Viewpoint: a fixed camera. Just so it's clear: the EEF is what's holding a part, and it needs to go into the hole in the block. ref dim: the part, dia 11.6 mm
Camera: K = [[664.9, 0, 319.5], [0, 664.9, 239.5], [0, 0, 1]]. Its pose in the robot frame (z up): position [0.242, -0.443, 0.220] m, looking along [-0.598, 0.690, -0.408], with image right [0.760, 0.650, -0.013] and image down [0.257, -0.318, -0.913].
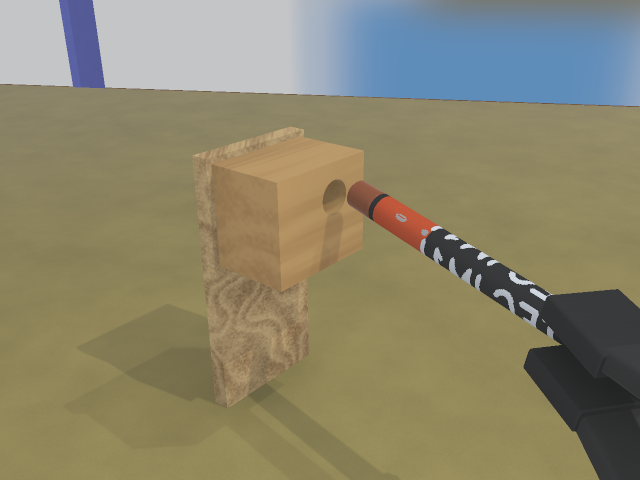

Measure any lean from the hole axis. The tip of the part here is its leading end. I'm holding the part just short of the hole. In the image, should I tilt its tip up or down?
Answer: Down
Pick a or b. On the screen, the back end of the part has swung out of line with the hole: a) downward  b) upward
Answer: a
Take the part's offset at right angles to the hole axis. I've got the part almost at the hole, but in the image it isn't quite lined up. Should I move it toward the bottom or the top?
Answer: bottom
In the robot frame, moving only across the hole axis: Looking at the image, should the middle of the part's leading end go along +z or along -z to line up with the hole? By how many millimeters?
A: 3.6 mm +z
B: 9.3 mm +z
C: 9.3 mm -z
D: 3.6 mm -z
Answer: D
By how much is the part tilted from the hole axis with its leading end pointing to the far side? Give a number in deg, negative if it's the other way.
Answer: 7
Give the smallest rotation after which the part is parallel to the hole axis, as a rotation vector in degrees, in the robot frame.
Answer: [0, -9, 11]
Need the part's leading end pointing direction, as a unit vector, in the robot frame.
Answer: [-0.97, 0.20, 0.16]
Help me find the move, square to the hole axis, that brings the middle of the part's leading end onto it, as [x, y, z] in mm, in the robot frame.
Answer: [0.0, -2.1, -3.6]
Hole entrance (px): (334, 197)
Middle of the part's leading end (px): (356, 192)
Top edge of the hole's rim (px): (339, 179)
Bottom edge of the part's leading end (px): (351, 203)
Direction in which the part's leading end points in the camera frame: [-0.61, -0.45, 0.65]
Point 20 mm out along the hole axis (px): (374, 208)
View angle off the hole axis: 53 degrees
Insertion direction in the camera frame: [-0.76, -0.26, 0.60]
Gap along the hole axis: 9.6 mm
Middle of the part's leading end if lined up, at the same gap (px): (353, 202)
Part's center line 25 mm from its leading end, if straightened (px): (408, 206)
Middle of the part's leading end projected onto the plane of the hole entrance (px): (337, 187)
